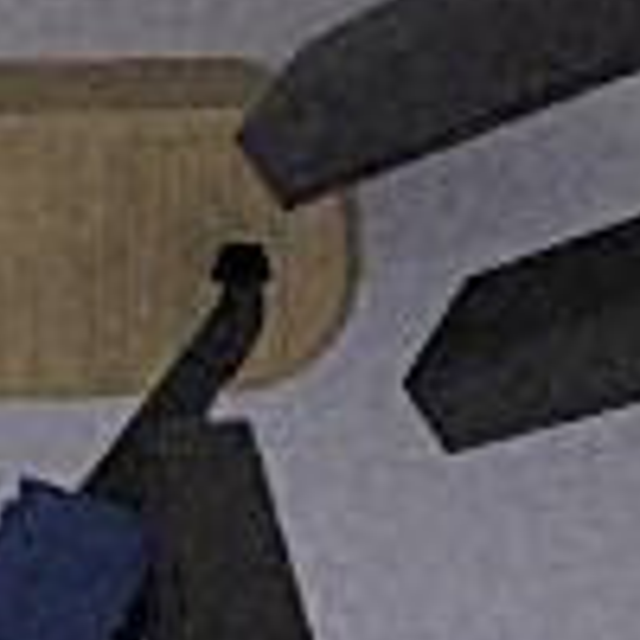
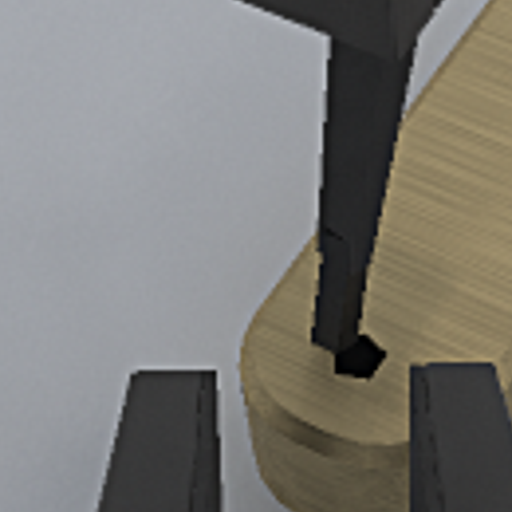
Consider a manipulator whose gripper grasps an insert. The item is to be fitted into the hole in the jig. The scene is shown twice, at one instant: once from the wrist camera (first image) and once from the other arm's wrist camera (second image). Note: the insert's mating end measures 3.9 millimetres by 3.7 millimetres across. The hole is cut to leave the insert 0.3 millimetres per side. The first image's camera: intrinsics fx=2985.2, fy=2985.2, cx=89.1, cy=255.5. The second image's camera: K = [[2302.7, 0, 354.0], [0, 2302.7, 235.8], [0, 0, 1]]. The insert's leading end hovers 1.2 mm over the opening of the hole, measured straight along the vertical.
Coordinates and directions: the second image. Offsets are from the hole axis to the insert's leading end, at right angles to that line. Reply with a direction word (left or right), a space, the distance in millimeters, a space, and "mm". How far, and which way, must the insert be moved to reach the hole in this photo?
right 1.9 mm

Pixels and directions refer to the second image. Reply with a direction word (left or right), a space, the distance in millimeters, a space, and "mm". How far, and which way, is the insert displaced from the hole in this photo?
left 1.9 mm

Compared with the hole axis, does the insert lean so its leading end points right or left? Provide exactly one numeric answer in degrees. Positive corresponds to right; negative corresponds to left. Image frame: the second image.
-11

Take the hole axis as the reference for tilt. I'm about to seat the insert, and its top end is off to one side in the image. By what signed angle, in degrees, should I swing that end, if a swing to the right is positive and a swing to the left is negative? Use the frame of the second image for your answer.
-11°

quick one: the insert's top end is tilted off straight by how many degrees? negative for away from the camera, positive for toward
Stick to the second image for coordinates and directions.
-13°

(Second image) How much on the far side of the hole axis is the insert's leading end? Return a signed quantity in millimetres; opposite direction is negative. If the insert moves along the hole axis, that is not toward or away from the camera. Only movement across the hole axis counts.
+1.3

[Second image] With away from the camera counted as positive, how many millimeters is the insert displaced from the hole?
1.3 mm
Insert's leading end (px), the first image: (243, 304)
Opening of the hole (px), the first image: (242, 267)
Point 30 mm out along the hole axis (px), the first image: (279, 448)
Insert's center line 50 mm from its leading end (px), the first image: (52, 622)
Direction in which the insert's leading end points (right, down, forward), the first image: [0.26, -0.33, 0.91]
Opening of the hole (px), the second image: (358, 357)
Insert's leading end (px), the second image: (332, 337)
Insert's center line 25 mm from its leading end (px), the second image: (367, 79)
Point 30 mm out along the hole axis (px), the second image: (333, 109)
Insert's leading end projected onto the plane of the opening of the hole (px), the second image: (333, 346)
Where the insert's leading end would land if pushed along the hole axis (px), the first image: (242, 298)

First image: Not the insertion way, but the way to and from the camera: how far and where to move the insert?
2.2 mm closer to the camera

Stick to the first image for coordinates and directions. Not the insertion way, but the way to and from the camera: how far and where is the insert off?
2.2 mm too far from the camera

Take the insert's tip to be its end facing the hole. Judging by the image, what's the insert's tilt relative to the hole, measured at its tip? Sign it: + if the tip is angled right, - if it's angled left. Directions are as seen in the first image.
16°

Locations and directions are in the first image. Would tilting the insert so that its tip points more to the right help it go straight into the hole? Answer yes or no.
no
